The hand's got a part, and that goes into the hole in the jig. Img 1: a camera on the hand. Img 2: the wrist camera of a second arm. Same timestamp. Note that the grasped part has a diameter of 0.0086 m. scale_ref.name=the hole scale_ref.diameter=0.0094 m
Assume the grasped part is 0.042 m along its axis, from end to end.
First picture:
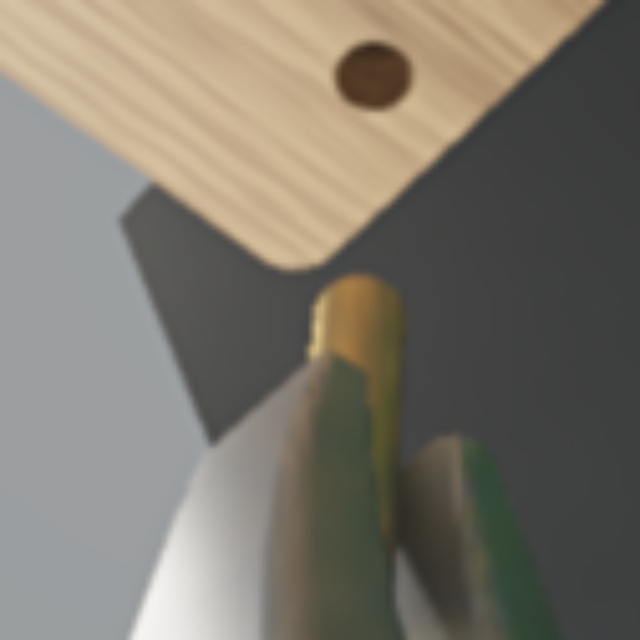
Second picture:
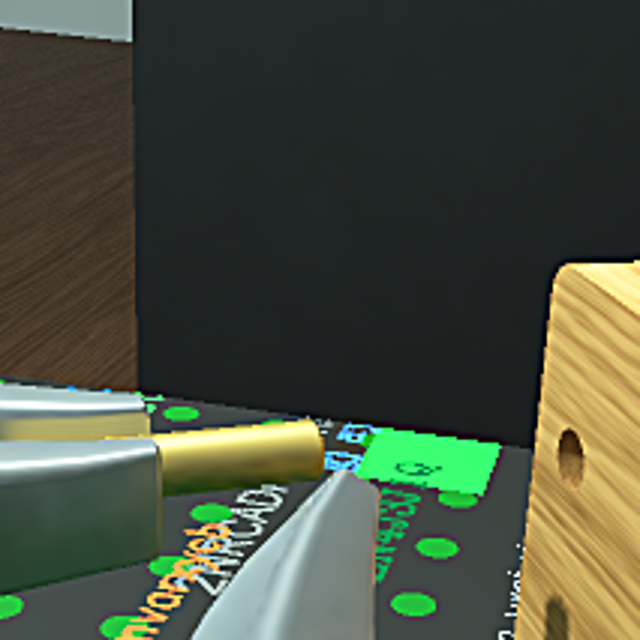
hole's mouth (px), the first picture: (373, 76)
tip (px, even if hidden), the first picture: (362, 309)
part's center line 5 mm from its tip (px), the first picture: (359, 339)
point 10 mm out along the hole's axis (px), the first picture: (375, 121)
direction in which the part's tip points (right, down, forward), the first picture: [0.09, -0.53, 0.85]
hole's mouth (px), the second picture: (570, 459)
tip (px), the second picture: (316, 450)
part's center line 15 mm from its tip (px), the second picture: (211, 460)
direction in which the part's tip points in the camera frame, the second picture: [0.91, -0.10, 0.39]
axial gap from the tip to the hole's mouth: 39.0 mm
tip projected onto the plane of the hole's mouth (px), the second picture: (569, 430)
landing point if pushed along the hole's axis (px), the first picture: (359, 106)

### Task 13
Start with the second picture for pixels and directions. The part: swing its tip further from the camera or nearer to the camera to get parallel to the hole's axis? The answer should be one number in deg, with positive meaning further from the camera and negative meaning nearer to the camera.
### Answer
-3

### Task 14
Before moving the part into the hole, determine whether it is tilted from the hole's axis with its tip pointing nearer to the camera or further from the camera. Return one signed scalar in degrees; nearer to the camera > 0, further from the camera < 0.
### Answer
-3

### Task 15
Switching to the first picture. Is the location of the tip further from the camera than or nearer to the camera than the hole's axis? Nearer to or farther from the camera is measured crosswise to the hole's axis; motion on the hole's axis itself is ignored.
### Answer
further

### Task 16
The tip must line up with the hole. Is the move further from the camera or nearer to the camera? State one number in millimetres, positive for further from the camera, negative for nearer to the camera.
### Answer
-3.9
